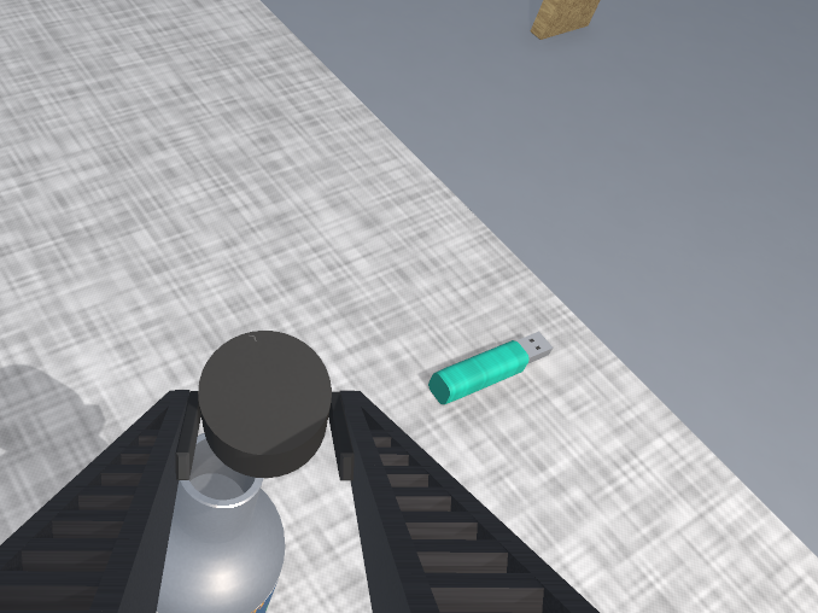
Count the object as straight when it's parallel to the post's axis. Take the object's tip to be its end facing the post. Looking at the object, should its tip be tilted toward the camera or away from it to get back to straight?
toward
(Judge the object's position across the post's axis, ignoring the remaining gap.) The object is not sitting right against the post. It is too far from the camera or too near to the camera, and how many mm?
Too near to the camera, by 4.4 mm.
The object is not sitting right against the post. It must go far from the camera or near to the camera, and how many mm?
Far from the camera, by 4.4 mm.
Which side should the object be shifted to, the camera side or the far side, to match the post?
The far side, 4.4 mm.
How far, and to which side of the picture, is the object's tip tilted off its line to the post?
6° to the right
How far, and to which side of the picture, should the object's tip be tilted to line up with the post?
6° to the left
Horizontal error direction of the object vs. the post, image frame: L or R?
R
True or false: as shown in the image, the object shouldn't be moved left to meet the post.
False
